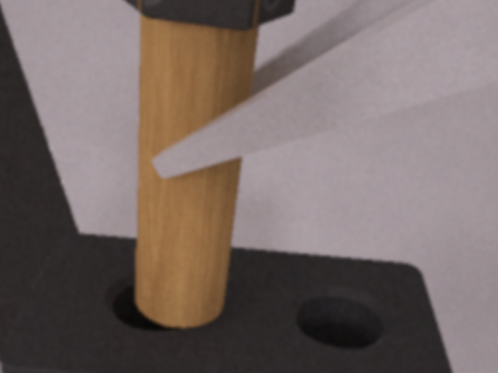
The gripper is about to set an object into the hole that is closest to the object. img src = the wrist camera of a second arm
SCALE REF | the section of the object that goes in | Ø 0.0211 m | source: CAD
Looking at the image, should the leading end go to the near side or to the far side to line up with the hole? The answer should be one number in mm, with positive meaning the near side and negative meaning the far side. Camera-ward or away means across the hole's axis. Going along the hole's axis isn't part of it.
-3
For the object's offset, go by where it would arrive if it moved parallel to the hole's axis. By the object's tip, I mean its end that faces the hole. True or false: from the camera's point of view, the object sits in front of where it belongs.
True
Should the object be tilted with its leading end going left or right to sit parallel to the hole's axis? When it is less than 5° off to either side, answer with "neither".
neither
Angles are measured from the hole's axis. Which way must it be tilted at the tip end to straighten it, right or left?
right
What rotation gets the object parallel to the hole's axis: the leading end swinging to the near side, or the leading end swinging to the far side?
Near side
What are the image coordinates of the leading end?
[179, 304]
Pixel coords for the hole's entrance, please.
[157, 298]
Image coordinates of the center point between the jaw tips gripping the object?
[172, 144]
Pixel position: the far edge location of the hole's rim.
[158, 274]
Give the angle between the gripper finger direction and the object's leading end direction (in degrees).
55.7
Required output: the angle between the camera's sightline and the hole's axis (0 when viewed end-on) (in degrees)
54.7
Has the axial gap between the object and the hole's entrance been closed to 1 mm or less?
Yes
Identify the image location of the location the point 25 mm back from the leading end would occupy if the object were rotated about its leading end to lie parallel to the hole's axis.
[181, 211]
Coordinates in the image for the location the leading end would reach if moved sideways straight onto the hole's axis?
[157, 296]
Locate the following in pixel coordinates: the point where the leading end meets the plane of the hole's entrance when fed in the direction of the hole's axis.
[179, 306]
